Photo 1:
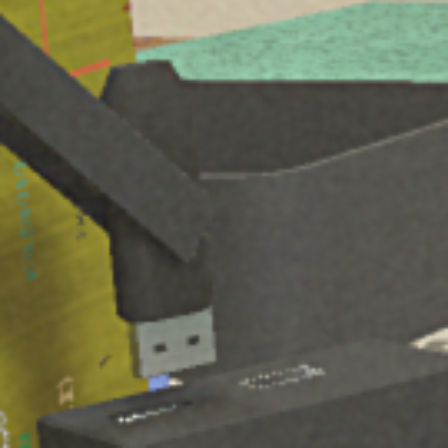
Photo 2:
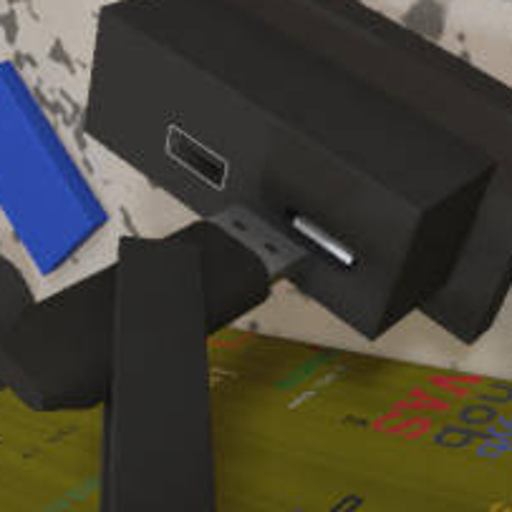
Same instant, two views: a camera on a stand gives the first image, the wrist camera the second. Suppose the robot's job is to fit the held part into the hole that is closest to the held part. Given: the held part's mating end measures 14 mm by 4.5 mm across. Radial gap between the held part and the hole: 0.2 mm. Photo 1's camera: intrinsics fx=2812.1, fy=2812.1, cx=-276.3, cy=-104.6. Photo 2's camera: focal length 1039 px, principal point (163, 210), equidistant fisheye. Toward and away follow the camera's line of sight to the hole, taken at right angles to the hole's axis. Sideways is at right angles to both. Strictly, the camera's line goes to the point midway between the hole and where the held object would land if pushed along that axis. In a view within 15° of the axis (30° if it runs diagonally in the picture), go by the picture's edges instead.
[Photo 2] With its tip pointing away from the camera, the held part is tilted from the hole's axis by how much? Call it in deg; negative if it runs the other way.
0
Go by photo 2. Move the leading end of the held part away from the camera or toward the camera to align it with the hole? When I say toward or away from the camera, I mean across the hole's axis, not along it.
toward
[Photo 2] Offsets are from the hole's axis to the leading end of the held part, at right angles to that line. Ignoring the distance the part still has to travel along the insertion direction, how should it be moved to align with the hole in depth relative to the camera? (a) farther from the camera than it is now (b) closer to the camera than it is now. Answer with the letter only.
b
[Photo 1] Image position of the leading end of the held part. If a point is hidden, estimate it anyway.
(171, 369)
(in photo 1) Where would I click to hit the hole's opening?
(147, 410)
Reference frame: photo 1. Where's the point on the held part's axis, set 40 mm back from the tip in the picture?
(145, 116)
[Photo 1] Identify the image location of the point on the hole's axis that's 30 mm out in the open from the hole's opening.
(128, 219)
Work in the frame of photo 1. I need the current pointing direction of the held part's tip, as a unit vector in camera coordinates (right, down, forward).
[0.11, 0.99, 0.05]
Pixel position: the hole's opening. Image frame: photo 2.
(319, 243)
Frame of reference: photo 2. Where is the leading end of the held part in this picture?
(270, 238)
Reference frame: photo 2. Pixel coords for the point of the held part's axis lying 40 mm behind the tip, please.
(67, 352)
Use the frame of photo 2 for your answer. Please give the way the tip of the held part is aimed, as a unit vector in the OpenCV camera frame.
[0.70, -0.35, 0.62]
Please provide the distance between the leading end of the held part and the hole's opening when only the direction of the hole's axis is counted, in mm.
5.4 mm
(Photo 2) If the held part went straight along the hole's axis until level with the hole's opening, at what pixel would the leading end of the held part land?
(292, 225)
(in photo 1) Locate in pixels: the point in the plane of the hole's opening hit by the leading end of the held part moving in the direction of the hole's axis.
(174, 403)
